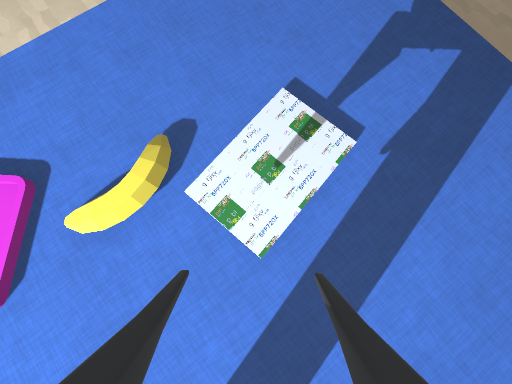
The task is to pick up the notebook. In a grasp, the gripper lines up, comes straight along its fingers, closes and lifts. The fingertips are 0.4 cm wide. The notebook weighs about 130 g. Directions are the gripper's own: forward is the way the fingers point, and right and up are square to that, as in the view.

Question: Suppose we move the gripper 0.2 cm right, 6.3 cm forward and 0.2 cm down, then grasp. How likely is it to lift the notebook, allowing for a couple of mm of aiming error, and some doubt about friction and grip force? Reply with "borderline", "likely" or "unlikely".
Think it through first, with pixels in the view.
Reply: Open fingertips: (209, 239) and (301, 242)
Their height above the table: 0.7 cm
Way in: clear.
The fingers overlap it by 0.7 cm from their tips.
They meet a corner or a slope.
That's too steep for friction to hold.
Answer: unlikely

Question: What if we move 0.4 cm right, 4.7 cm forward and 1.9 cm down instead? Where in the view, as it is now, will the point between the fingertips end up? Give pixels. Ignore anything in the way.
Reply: (257, 267)

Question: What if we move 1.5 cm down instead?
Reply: (251, 294)
